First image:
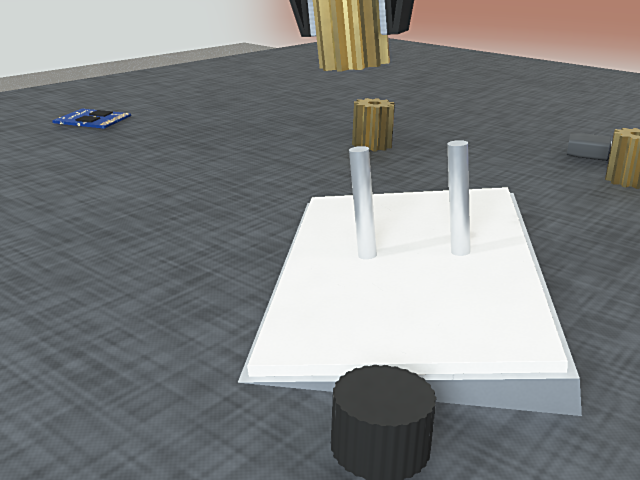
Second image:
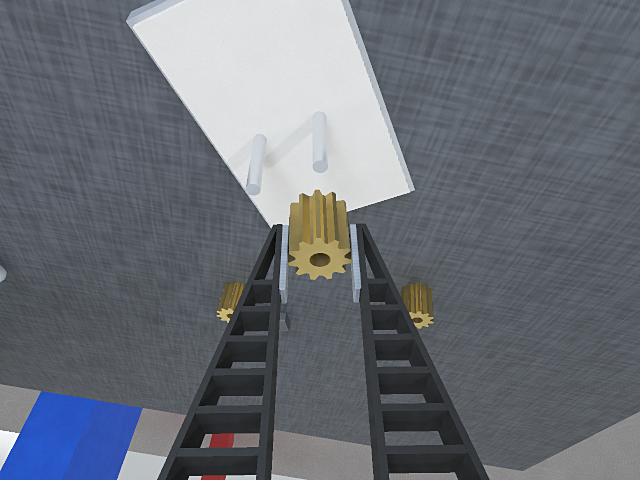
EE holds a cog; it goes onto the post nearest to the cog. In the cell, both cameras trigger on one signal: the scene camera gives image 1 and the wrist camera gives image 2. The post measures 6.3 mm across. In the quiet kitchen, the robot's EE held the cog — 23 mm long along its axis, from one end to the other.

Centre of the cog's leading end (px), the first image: (355, 64)
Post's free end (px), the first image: (358, 149)
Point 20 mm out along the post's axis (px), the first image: (353, 85)
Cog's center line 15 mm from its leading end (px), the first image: (350, 13)
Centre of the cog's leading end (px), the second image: (318, 211)
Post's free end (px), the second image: (320, 166)
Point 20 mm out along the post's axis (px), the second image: (320, 199)
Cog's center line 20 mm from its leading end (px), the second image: (319, 253)
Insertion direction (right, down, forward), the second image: [-0.01, -0.72, 0.69]
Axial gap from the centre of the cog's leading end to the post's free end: 2.6 cm
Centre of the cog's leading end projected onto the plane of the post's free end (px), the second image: (317, 166)
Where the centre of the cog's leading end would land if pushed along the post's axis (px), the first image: (361, 149)
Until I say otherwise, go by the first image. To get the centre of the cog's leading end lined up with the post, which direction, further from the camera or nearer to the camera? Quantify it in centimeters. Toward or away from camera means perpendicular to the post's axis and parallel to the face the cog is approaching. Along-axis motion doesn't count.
0.0 cm
